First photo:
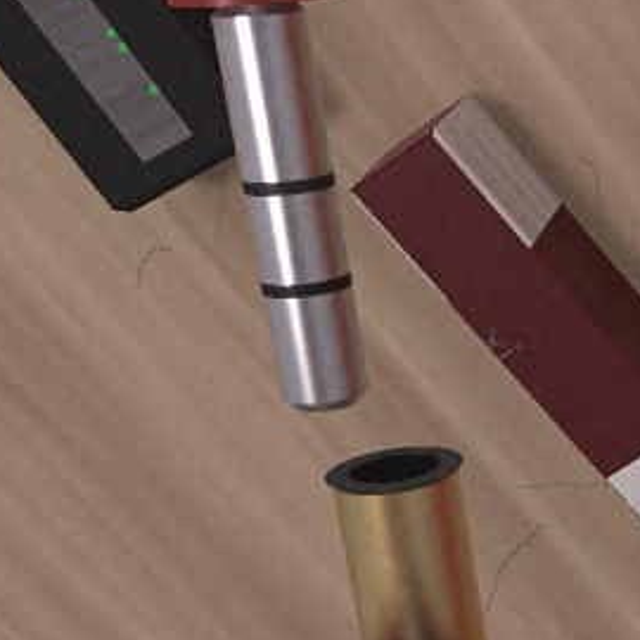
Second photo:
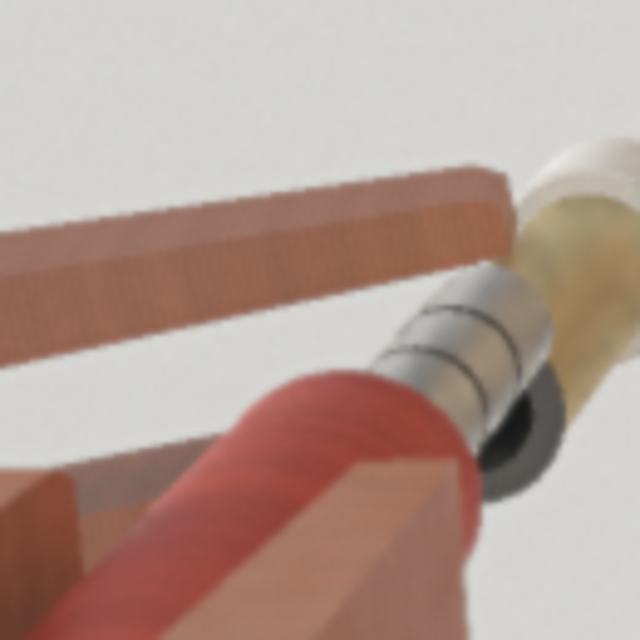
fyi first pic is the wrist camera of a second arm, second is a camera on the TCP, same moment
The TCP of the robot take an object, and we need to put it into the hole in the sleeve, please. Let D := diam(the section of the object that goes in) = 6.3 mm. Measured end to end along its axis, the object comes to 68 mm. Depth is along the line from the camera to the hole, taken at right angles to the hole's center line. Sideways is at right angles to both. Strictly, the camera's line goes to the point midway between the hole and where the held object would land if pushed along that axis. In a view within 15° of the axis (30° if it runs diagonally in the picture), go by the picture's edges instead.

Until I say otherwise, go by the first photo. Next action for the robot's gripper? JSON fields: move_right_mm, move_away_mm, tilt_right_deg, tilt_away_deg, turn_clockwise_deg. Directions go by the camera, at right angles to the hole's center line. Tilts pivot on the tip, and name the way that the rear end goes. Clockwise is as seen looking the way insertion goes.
{"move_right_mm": 3.8, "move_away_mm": -5.1, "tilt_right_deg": -1, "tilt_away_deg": -1, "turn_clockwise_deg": 0}
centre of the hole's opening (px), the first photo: (394, 468)
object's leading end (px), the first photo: (328, 403)
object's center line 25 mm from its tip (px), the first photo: (269, 70)
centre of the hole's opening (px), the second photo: (469, 412)
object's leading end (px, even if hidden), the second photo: (493, 322)
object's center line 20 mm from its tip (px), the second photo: (402, 433)
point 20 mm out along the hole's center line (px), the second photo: (371, 529)
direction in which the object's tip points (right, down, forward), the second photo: [-0.01, -0.20, 0.98]
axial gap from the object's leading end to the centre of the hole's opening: 4.3 mm
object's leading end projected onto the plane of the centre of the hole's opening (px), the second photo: (512, 301)
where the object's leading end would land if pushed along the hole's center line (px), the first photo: (338, 457)
